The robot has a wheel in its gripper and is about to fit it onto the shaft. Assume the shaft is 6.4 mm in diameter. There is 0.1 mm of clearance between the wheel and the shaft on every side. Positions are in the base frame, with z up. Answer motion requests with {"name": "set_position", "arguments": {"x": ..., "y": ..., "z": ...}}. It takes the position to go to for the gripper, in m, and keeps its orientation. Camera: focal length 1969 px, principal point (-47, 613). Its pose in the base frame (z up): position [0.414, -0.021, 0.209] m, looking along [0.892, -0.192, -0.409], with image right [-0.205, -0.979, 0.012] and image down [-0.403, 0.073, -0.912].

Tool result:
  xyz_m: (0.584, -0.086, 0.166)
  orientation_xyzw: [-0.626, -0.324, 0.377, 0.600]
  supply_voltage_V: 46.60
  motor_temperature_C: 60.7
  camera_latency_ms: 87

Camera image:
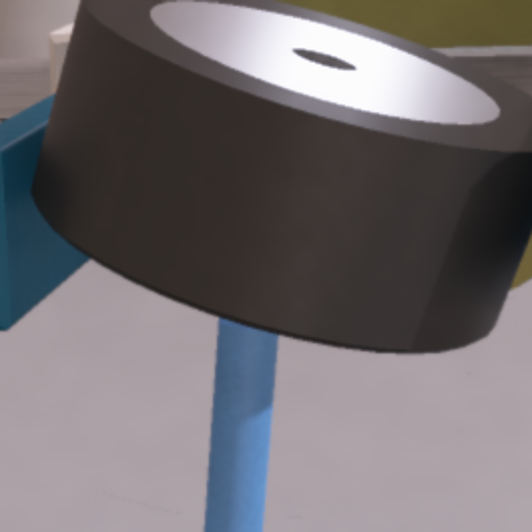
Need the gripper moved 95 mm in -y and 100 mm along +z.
{"name": "set_position", "arguments": {"x": 0.584, "y": -0.181, "z": 0.266}}

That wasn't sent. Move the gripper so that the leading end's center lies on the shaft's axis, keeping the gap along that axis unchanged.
{"name": "set_position", "arguments": {"x": 0.588, "y": -0.087, "z": 0.166}}
